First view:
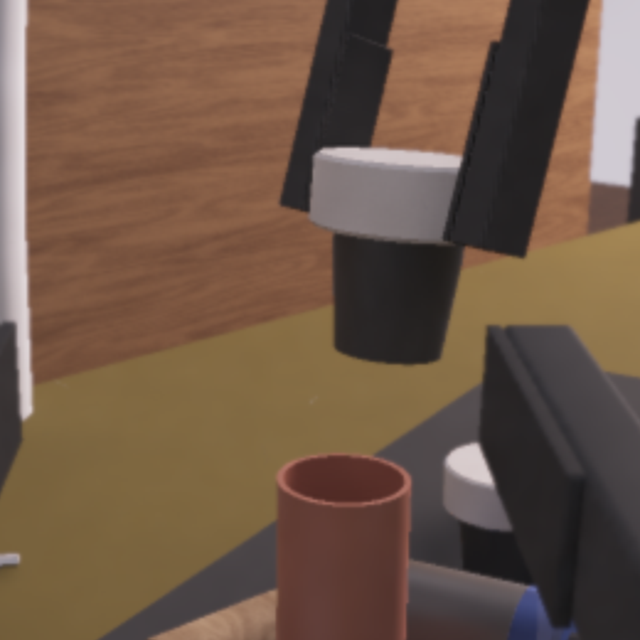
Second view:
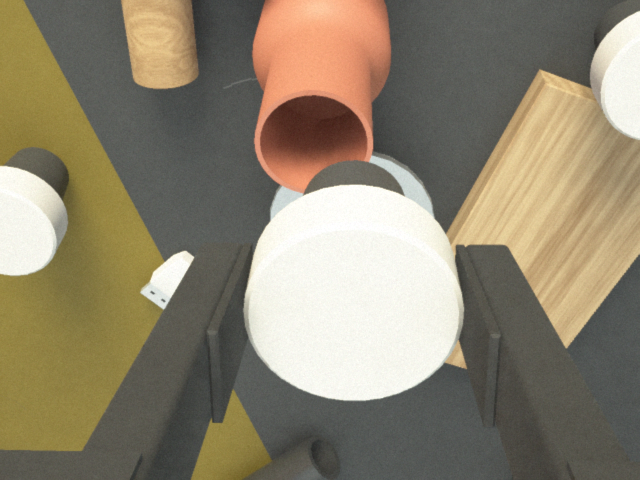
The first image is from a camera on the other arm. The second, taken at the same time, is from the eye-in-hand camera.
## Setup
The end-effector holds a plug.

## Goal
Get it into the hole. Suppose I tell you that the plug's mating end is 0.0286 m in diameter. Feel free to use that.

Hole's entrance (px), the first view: (343, 478)
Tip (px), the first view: (387, 351)
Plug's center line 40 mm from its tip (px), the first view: (405, 173)
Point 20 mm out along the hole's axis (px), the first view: (345, 398)
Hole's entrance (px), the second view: (313, 144)
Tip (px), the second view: (353, 207)
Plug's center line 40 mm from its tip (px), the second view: (353, 309)
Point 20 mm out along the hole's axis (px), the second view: (309, 184)
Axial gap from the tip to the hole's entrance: 3.37 cm
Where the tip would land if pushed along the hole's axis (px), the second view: (354, 137)
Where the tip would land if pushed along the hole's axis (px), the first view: (383, 489)
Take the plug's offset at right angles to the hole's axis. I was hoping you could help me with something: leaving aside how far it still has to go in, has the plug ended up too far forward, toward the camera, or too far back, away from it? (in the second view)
forward
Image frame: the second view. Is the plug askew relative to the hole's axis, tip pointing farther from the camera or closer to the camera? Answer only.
Farther
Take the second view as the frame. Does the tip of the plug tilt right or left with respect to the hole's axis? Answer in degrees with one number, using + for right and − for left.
0
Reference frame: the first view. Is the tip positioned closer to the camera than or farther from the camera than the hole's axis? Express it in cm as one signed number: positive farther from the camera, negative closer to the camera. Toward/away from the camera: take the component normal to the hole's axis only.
-0.59
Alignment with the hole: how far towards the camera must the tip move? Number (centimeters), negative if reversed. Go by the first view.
-0.59
